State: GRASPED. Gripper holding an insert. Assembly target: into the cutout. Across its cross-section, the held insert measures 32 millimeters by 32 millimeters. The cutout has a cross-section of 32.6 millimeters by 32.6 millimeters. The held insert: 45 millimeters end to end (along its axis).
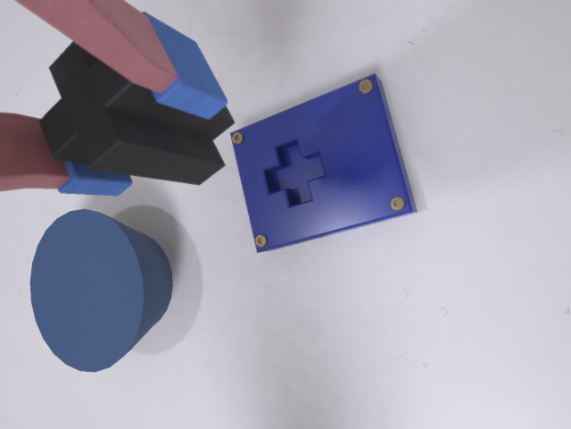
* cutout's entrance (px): [292, 172]
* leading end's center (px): [194, 136]
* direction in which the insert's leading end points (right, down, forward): [0.43, 0.03, 0.90]
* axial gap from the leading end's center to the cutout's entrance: 83.3 mm
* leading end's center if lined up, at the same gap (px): [191, 148]
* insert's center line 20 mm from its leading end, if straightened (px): [152, 124]
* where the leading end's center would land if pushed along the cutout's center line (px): [294, 164]

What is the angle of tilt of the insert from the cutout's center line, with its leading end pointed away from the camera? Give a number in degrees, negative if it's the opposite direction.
0

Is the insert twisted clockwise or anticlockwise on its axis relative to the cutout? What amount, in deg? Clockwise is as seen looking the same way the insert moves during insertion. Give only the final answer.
anticlockwise, 16°

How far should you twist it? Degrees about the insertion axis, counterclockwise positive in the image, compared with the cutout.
-16
